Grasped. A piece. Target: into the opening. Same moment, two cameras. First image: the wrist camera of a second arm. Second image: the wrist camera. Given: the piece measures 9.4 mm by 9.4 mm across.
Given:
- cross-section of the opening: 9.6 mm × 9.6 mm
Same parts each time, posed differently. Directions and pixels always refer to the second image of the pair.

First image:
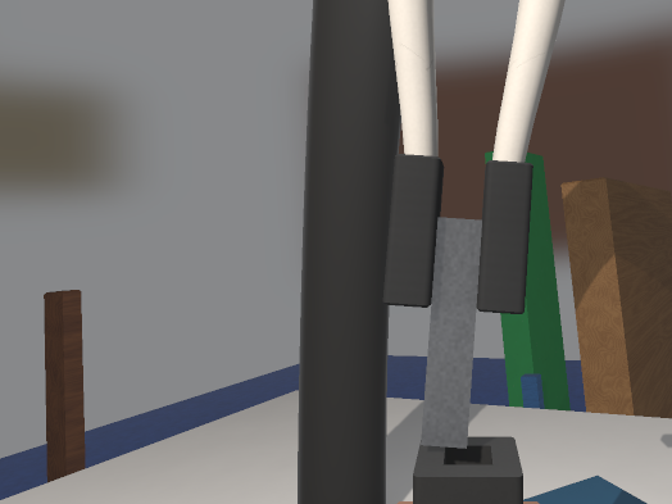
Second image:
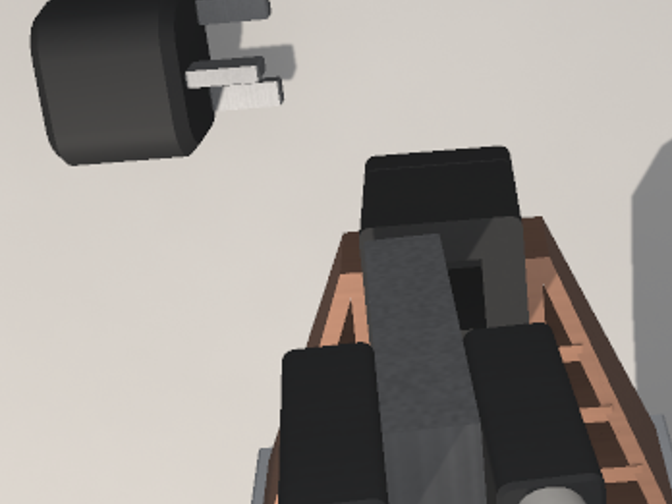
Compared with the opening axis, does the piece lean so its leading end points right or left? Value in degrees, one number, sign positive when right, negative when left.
-4.0

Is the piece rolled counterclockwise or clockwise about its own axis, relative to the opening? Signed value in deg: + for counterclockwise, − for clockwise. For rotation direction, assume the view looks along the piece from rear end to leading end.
-0.3

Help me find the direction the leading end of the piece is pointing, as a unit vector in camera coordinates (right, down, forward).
[-0.11, -0.28, 0.95]

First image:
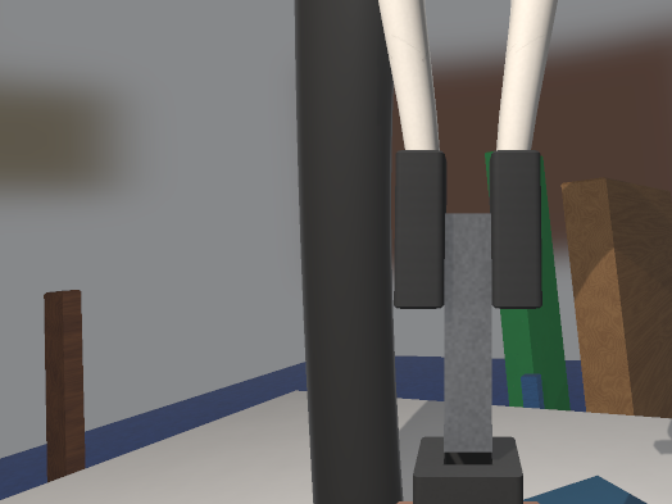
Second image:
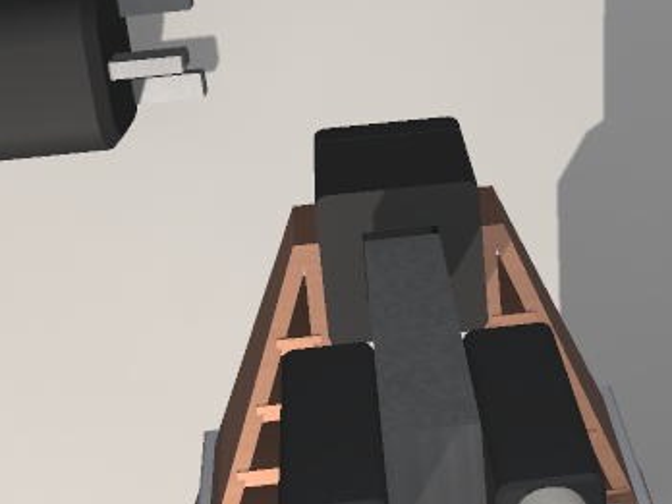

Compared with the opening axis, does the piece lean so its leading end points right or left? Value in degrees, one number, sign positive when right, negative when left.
0.0

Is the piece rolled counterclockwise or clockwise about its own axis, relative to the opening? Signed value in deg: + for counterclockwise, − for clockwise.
0.0

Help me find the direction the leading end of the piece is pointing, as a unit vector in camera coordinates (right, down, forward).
[-0.11, -0.28, 0.95]

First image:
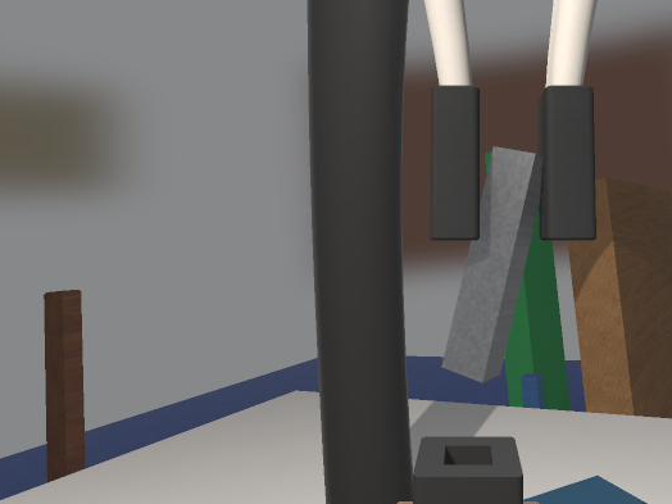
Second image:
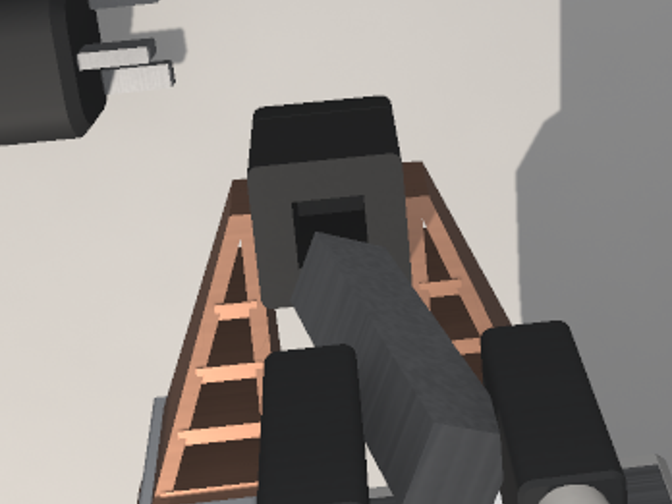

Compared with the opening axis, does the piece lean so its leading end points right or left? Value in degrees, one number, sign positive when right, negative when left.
-13.4

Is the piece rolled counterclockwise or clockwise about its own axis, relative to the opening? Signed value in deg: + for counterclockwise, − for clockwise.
-25.1

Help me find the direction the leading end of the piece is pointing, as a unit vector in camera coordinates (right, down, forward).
[-0.34, -0.29, 0.90]

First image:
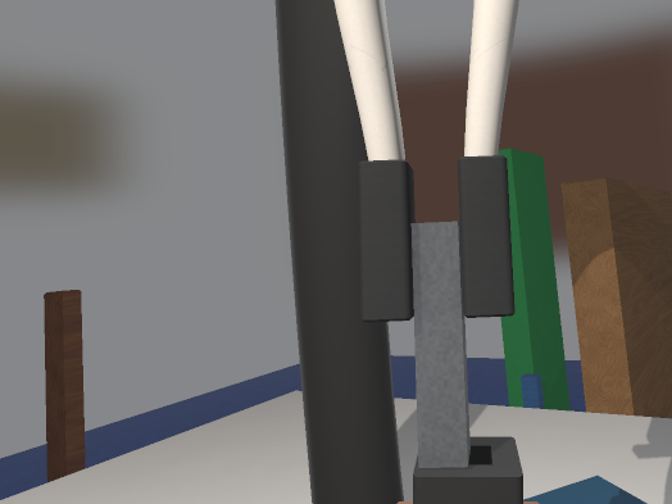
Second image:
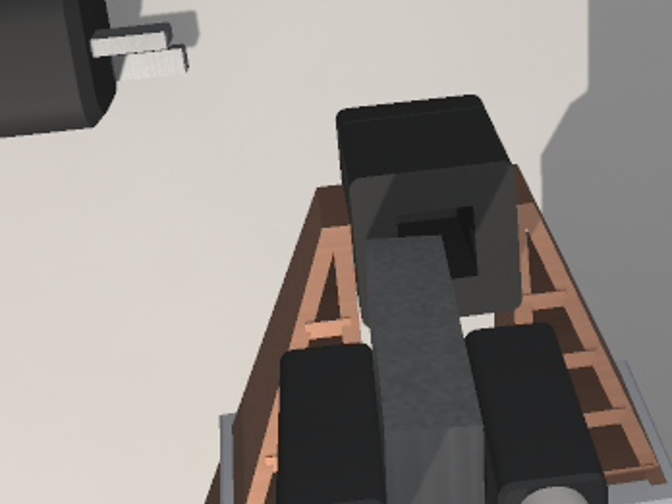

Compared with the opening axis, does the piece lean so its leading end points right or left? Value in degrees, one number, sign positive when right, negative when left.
2.2

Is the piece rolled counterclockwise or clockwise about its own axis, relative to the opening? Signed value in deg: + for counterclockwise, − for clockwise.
-2.9

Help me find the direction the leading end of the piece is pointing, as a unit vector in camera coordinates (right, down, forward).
[-0.11, -0.28, 0.95]
